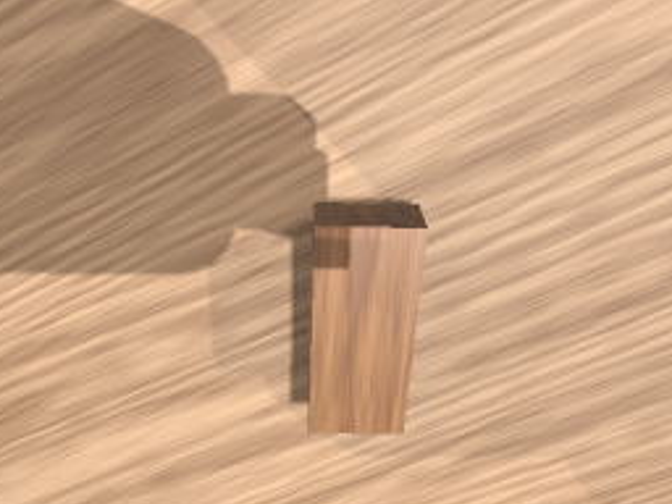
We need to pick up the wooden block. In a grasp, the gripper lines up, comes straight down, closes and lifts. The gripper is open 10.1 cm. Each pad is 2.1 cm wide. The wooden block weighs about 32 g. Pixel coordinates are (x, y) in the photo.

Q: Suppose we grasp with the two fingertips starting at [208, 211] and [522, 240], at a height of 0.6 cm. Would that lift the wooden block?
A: Yes.
